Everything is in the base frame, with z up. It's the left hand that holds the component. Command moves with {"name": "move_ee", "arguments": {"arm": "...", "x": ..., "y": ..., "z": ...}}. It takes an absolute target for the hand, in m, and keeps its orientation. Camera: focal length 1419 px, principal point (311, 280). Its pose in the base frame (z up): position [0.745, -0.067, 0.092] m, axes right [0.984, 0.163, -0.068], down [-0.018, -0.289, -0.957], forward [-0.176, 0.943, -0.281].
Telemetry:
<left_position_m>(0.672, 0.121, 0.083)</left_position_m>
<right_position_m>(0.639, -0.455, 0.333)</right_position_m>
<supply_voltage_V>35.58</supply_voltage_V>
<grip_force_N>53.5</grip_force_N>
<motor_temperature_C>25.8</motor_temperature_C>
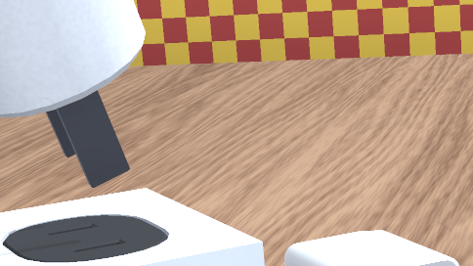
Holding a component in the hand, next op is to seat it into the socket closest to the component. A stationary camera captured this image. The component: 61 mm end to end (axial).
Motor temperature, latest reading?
25.8 C
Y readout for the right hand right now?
-0.455
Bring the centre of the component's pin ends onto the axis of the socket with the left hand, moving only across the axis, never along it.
{"name": "move_ee", "arguments": {"arm": "left", "x": 0.670, "y": 0.117, "z": 0.083}}
